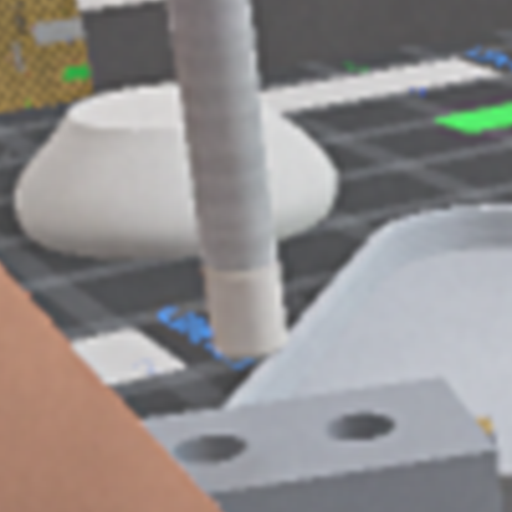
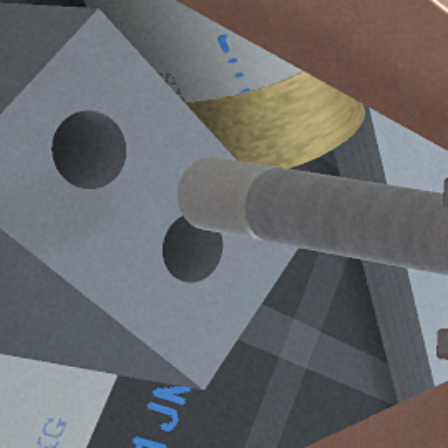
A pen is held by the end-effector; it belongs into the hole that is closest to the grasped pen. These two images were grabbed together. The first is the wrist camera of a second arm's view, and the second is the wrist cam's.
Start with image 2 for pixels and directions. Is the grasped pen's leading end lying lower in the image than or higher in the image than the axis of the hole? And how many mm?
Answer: 3.4 mm lower

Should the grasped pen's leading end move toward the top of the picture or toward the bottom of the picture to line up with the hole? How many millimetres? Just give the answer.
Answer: 3.4 mm up

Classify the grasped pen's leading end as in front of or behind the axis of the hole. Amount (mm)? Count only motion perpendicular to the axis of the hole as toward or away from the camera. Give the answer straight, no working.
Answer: 5.3 mm behind

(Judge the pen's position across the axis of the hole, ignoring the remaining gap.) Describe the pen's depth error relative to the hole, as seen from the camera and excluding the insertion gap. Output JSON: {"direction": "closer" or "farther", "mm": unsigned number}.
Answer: {"direction": "farther", "mm": 5.3}

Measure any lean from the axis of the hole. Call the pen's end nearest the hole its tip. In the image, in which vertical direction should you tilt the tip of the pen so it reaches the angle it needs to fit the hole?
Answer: Down

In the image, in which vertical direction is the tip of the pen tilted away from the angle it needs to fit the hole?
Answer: Up

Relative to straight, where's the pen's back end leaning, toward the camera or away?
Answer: It's leaning toward the camera.

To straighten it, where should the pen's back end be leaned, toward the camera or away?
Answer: It should be leaned away from the camera.
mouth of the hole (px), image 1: [210, 448]
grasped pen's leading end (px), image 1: [250, 350]
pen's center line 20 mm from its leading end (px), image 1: [229, 176]
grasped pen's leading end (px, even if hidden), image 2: [204, 192]
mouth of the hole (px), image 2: [90, 150]
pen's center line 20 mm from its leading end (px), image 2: [340, 216]
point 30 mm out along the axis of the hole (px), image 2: [305, 172]
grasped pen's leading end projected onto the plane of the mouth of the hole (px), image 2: [130, 183]
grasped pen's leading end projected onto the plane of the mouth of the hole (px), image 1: [261, 440]

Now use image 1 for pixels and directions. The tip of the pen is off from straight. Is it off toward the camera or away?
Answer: away

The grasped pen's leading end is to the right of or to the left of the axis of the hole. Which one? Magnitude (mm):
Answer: 6.2 mm right

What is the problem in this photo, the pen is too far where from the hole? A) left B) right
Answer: B
